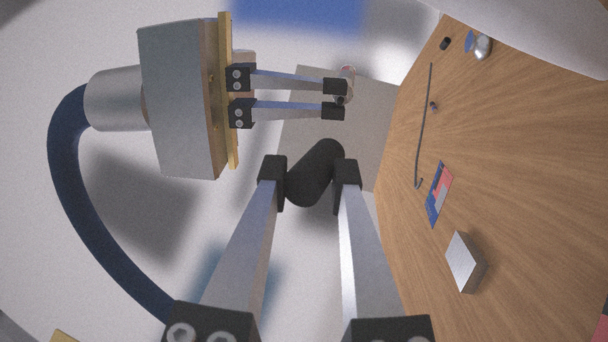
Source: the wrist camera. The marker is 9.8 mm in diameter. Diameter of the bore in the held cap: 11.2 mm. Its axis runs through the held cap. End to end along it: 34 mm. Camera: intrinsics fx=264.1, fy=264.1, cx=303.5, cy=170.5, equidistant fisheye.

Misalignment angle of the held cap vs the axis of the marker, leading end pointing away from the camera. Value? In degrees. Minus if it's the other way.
2
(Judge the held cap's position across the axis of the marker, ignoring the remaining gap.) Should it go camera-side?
Yes.
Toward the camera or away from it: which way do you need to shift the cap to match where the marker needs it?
Toward
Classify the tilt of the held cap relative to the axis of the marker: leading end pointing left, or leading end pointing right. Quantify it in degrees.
Right, 12°
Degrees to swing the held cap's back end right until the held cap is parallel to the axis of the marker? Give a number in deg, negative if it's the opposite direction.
12
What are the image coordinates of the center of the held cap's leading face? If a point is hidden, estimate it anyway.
(329, 153)
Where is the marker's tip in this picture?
(339, 104)
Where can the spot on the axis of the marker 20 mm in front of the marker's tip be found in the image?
(337, 113)
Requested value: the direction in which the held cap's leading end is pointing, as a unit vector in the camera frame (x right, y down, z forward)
[0.38, -0.43, 0.82]
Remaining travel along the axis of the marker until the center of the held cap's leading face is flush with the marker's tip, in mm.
60.4 mm
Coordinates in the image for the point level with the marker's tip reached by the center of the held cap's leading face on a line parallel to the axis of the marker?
(339, 111)
